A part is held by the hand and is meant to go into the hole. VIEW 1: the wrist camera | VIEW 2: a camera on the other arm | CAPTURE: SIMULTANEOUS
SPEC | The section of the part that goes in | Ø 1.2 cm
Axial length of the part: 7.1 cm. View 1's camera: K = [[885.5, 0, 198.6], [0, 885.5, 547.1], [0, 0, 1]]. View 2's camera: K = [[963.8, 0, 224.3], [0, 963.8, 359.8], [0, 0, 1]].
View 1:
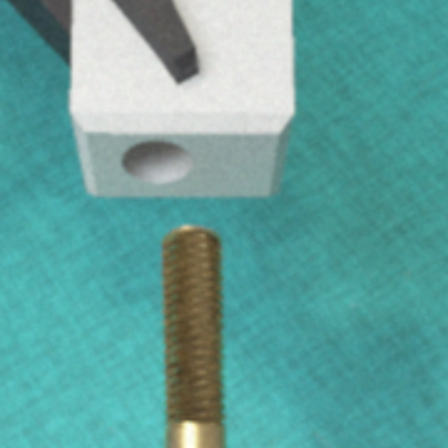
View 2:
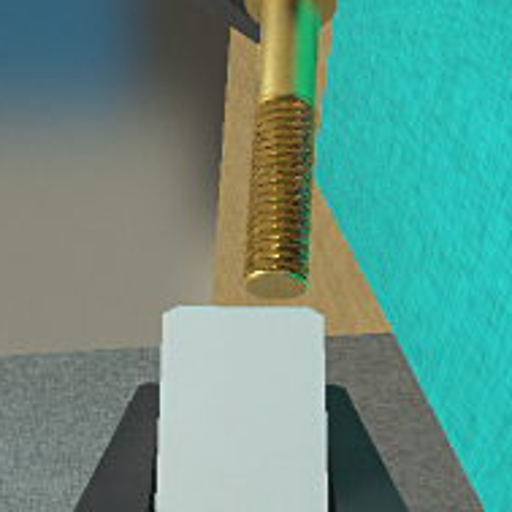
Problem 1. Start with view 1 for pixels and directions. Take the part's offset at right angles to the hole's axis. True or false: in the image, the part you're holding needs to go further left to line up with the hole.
True

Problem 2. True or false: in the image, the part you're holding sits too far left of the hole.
False

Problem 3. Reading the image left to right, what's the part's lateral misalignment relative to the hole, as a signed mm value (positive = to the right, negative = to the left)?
+6.5 mm

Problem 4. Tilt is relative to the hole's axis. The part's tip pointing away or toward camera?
toward

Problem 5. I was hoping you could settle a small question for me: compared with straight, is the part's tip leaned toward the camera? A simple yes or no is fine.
Yes

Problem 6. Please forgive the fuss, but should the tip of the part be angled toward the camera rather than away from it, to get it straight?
No

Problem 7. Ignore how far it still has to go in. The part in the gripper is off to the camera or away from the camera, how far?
Away from the camera, 7.1 mm.
